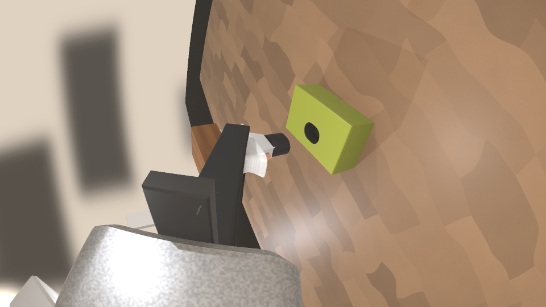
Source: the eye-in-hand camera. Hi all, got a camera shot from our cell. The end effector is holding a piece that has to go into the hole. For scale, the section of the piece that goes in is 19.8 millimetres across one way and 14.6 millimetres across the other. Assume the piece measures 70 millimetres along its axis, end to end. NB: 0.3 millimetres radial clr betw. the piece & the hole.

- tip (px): (283, 143)
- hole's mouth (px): (311, 133)
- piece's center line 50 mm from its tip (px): (225, 153)
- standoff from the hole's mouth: 27.6 mm
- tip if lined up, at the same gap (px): (284, 137)
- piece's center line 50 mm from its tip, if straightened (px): (225, 153)
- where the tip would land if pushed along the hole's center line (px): (310, 138)
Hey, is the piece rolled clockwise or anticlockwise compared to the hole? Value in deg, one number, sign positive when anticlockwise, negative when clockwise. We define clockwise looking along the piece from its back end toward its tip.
-1
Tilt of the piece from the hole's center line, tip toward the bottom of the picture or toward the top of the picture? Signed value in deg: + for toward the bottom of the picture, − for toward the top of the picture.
0
